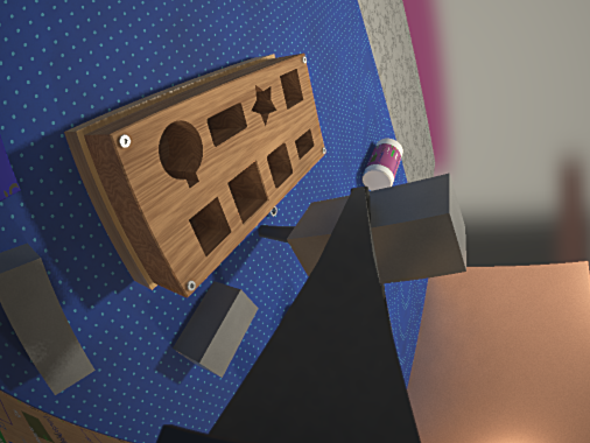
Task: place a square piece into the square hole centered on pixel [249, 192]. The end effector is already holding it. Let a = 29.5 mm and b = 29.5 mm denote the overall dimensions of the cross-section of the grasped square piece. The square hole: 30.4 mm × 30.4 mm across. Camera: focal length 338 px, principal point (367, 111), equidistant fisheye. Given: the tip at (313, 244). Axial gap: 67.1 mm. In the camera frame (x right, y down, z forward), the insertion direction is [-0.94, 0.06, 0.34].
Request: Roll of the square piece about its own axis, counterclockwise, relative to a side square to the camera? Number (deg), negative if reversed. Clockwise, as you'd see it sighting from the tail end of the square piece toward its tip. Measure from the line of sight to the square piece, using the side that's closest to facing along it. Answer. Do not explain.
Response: 36
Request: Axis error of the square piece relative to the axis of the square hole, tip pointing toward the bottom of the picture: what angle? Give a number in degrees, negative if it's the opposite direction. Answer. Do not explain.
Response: 12
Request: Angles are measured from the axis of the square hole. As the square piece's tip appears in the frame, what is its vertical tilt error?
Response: Tip tilted down
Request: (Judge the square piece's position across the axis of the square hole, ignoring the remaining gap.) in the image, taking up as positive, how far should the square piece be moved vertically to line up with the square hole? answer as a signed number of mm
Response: +25 mm
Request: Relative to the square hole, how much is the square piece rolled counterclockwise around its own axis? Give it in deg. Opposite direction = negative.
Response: 0
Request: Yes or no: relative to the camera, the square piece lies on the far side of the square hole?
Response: No
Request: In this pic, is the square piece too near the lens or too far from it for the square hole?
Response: Too near
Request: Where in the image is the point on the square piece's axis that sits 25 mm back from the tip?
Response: (362, 238)
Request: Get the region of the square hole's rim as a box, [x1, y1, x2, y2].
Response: [228, 161, 268, 224]
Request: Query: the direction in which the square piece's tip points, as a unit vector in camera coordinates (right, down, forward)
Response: [-0.91, 0.27, 0.30]
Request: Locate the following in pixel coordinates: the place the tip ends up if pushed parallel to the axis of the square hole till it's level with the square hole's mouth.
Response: (211, 228)
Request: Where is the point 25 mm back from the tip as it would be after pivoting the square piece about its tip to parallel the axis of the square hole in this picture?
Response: (363, 250)
